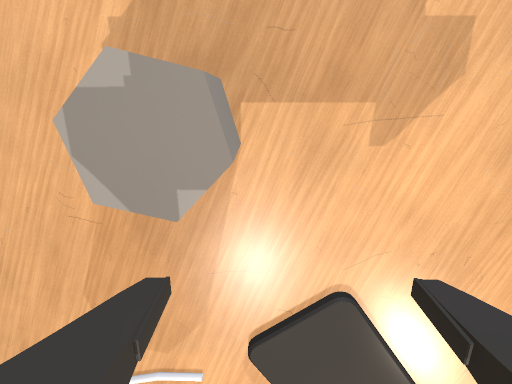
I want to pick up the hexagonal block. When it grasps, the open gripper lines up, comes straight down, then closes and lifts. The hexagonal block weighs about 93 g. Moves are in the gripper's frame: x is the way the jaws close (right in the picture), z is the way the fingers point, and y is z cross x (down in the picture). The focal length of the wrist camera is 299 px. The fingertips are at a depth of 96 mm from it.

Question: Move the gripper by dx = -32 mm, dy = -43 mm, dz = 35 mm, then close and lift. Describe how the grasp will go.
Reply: A finger hits the hexagonal block on the way in.

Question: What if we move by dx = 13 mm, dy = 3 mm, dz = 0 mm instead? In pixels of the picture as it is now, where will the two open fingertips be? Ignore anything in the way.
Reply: (211, 292) and (452, 294)

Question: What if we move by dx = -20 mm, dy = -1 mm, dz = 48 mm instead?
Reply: (158, 222) and (321, 223)

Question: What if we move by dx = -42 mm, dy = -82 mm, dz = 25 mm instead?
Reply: (39, 17) and (280, 17)

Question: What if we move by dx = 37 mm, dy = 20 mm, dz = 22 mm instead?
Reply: (279, 295) and (468, 297)
